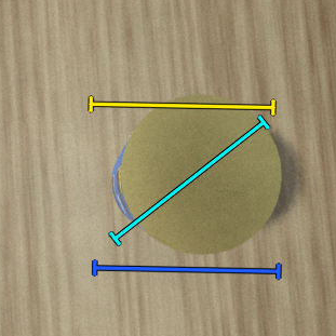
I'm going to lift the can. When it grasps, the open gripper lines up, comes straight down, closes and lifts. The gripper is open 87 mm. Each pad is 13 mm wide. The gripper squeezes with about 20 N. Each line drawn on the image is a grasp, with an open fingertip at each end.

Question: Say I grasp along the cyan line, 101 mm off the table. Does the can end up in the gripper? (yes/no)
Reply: yes
